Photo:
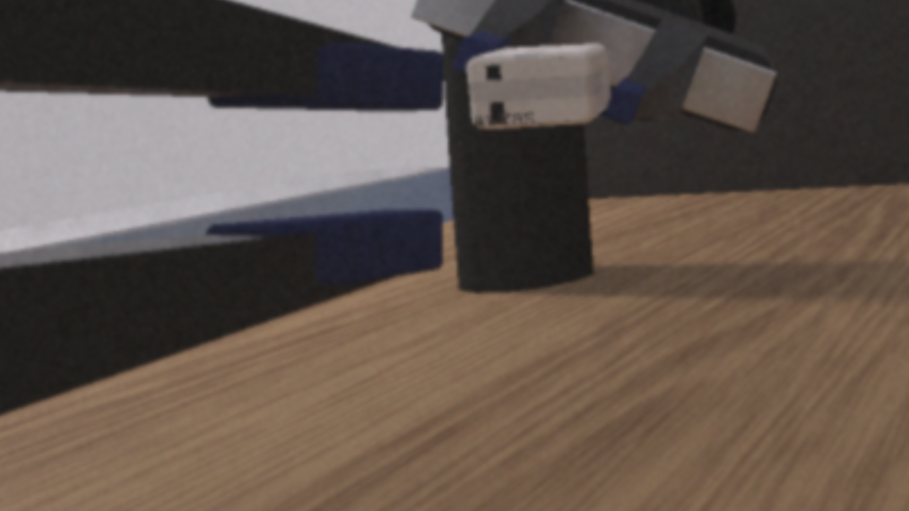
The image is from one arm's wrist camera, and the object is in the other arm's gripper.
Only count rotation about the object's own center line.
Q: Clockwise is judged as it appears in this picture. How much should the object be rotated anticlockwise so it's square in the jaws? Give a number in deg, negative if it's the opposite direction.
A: -23

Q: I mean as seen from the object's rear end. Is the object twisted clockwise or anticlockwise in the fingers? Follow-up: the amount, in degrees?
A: 23 deg clockwise
